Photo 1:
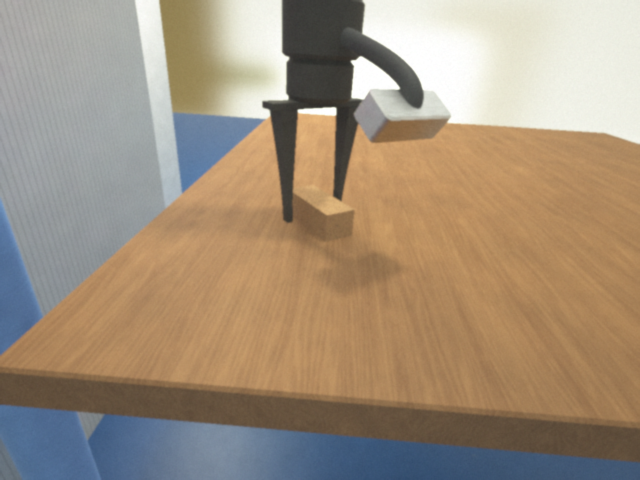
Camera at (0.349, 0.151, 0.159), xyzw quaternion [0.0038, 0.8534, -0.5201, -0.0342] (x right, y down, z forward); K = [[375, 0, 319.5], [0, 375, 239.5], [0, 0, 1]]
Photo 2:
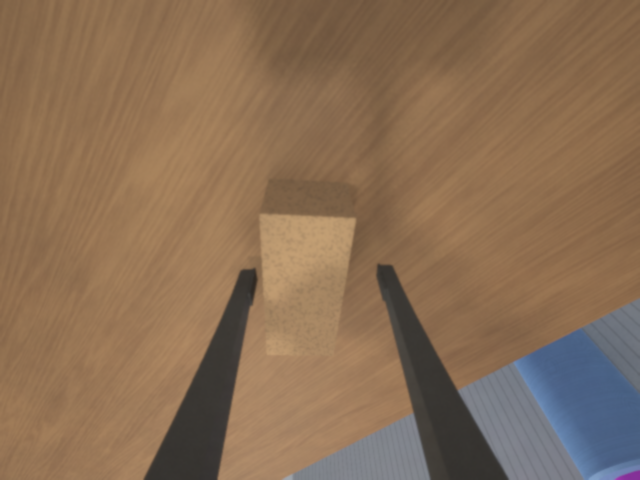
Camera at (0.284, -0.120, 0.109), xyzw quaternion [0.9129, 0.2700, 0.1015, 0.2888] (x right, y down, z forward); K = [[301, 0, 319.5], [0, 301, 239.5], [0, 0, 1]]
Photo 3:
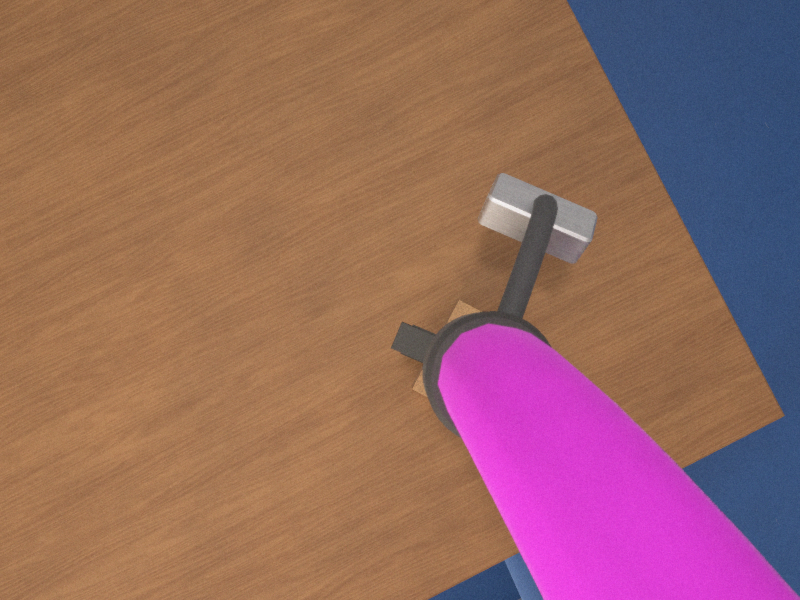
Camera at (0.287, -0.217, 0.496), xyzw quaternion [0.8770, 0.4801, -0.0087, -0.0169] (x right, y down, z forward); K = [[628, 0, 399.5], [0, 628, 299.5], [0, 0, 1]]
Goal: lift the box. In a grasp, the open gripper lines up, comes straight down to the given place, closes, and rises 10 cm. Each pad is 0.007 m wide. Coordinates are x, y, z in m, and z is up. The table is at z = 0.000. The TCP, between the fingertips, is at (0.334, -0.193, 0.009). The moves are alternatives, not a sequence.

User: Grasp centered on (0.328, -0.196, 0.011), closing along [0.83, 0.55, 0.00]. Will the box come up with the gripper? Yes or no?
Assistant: Yes

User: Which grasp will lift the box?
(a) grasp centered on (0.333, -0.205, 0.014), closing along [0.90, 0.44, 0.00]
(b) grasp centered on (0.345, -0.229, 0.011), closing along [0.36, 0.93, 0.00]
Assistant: (a)

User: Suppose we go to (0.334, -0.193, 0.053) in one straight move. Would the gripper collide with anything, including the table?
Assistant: No.

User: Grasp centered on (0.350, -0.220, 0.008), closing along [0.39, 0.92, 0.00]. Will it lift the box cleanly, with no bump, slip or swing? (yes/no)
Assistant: no

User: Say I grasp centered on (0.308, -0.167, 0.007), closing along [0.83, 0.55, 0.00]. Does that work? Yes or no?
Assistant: Yes

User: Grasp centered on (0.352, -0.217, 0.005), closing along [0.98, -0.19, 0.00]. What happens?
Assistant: A finger hits the box on the way in.

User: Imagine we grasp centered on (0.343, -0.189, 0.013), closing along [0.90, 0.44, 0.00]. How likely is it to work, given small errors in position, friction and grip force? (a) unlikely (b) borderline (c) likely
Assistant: a

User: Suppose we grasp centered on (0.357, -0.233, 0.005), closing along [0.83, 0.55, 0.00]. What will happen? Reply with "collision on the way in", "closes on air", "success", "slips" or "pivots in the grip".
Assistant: closes on air

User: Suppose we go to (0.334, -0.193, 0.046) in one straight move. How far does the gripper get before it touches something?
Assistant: All the way

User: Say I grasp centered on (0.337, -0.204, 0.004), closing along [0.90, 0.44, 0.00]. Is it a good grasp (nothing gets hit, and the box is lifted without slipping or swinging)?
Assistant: Yes

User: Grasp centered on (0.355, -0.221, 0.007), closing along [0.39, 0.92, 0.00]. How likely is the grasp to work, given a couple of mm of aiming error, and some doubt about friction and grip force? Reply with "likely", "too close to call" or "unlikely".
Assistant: unlikely

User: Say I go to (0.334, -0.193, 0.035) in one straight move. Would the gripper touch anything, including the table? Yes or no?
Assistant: No

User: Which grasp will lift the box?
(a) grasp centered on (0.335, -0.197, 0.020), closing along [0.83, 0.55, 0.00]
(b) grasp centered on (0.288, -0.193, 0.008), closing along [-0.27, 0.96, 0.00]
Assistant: (a)
